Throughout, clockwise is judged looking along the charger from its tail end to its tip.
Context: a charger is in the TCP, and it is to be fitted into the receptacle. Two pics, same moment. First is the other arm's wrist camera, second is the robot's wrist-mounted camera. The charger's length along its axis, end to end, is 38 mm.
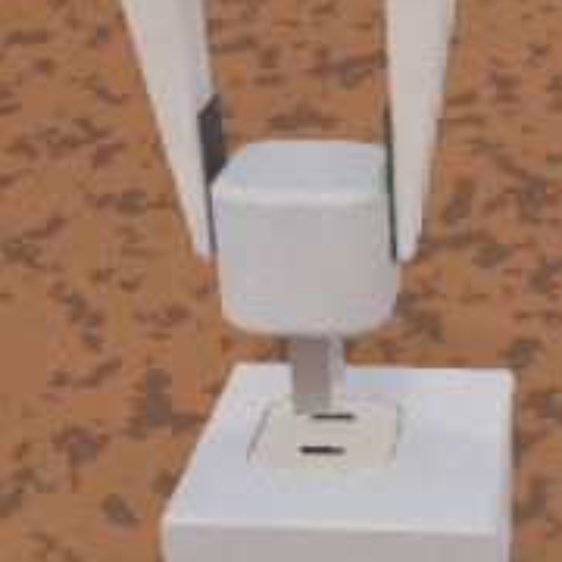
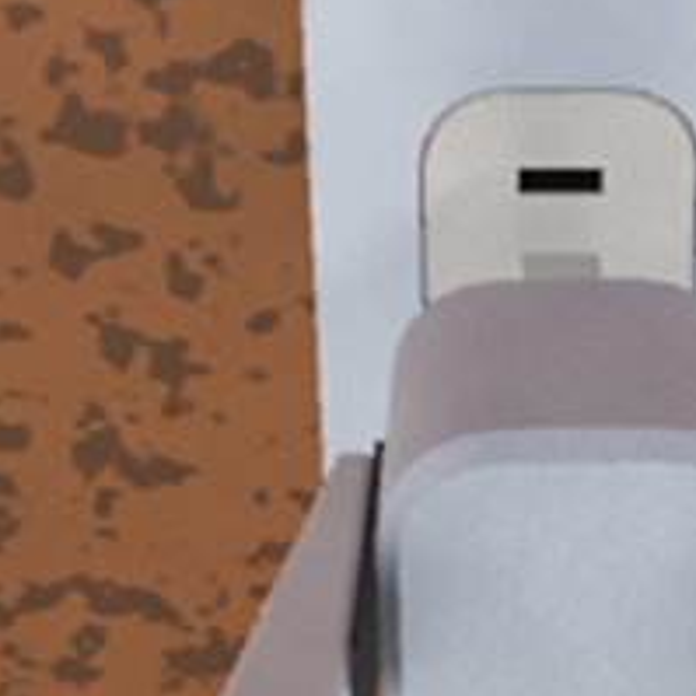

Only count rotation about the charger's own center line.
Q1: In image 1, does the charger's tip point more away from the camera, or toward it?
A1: away
